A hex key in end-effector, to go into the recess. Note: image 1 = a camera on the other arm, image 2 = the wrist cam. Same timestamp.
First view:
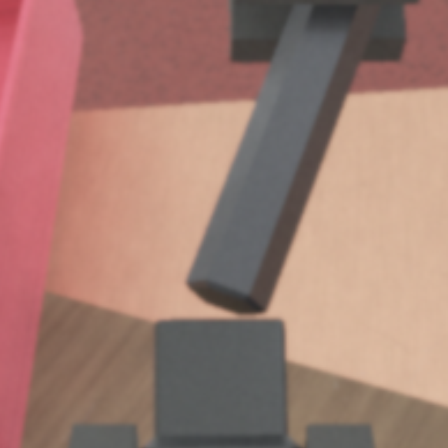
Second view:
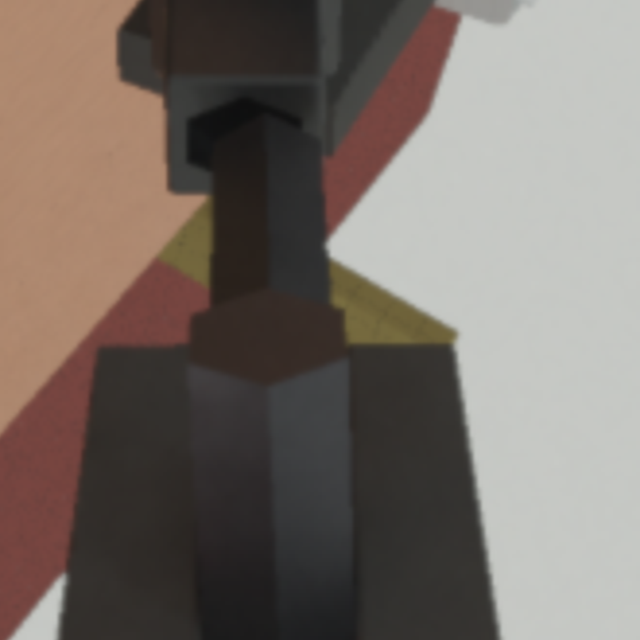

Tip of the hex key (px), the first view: (224, 302)
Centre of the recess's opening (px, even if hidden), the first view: (219, 332)
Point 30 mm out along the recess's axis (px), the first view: (216, 64)
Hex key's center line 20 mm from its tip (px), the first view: (289, 130)
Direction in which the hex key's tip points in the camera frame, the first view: [-0.34, 0.89, -0.29]
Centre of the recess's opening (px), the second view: (244, 141)
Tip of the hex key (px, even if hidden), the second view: (267, 165)
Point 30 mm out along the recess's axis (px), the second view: (243, 495)
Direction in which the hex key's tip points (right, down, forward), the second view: [-0.01, -0.42, 0.91]
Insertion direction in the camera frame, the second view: [0.00, -0.71, 0.70]
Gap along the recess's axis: 3 mm
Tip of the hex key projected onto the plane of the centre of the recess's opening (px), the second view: (267, 137)
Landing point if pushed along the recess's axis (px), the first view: (224, 327)

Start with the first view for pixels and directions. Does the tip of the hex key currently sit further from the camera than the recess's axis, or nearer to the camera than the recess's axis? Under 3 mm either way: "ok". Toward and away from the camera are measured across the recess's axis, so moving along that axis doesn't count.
ok

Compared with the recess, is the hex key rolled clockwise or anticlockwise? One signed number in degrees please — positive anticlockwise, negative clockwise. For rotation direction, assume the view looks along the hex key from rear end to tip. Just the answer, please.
+2

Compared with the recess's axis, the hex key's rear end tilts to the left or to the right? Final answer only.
Right

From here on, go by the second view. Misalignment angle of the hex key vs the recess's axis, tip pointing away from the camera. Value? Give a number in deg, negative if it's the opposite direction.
+21

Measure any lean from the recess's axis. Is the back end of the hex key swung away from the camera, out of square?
No
